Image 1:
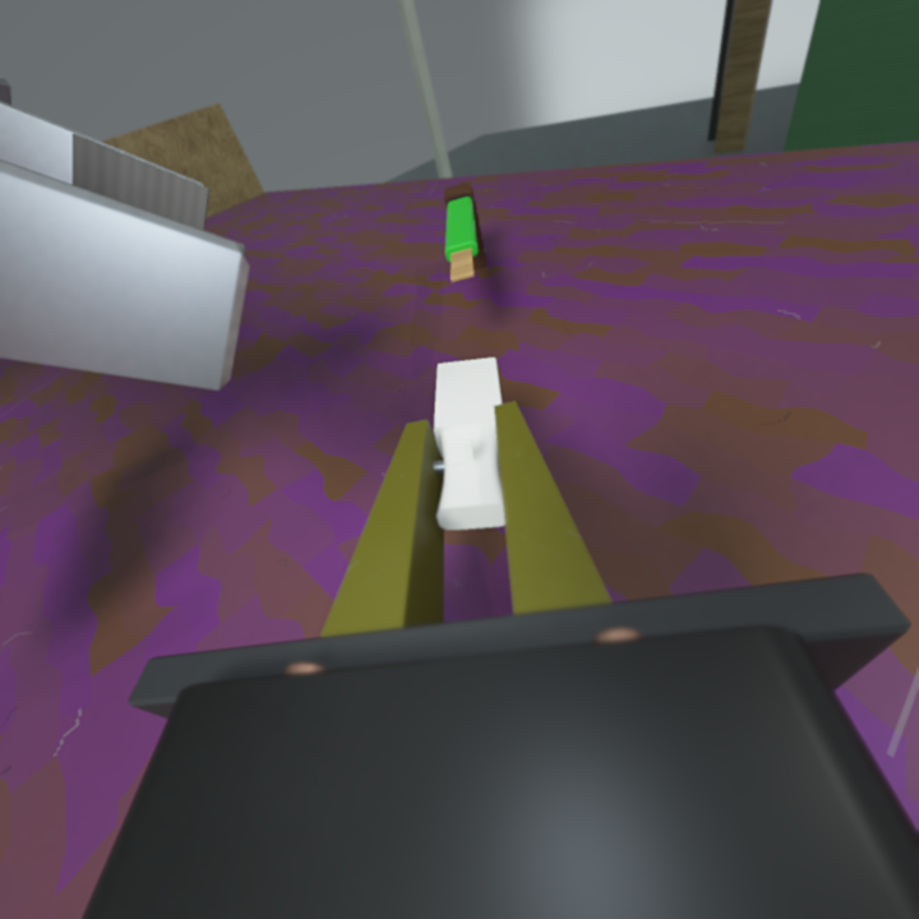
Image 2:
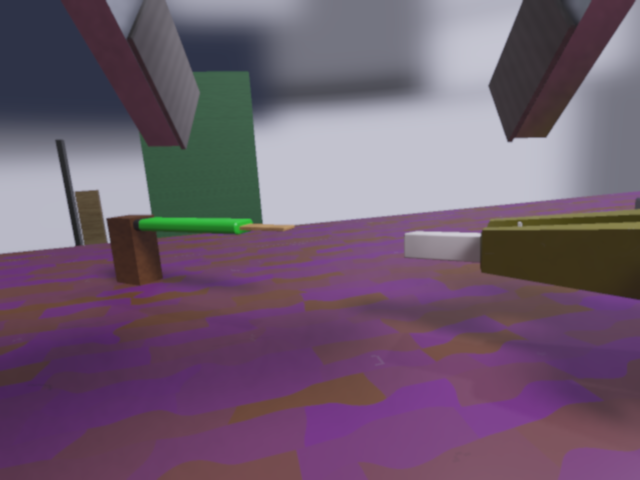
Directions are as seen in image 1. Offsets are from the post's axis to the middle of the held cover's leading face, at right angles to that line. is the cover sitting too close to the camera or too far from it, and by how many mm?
too far from the camera, 4.5 mm
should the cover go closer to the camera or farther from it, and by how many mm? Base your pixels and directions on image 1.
closer to the camera, 4.5 mm
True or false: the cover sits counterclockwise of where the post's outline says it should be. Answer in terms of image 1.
False.
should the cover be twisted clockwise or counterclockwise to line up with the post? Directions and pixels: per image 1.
counterclockwise
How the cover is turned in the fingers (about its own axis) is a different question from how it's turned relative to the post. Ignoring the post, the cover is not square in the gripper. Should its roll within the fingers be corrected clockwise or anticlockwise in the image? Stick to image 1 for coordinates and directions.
Anticlockwise
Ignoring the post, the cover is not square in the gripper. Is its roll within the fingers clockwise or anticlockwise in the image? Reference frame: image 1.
Clockwise
